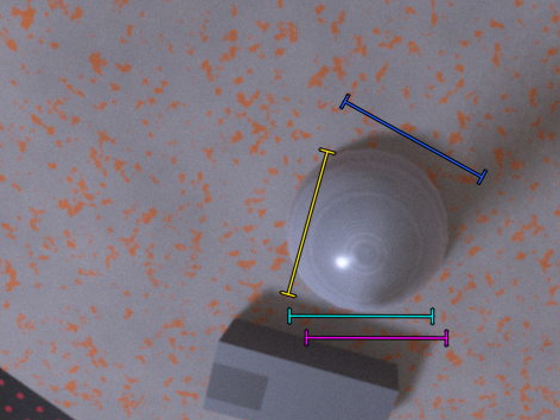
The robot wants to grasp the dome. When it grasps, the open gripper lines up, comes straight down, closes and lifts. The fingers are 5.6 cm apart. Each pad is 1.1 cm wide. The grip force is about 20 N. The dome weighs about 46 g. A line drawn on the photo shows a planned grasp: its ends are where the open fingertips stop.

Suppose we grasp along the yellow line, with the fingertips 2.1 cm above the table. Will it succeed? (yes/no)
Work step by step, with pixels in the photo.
Open fingertips: [288, 294] and [327, 151]
Way in: clear.
The fingers overlap it by 0.7 cm from their tips.
They meet a corner or a slope.
That's too steep for friction to hold.
Answer: no
